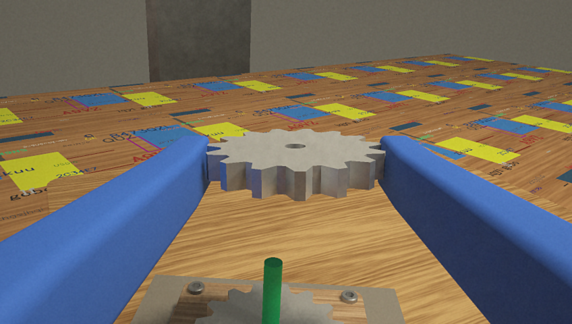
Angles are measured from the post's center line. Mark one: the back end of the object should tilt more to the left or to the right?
right
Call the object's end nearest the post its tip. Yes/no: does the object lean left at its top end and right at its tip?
yes
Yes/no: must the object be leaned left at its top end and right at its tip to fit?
no
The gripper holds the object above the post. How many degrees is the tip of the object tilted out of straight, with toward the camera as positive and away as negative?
+5°
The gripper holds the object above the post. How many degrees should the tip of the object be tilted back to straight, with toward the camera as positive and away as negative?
-5°
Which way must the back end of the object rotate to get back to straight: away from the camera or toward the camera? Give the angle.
Toward the camera, 5°
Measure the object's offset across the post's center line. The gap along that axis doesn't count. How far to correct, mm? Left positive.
4.9 mm
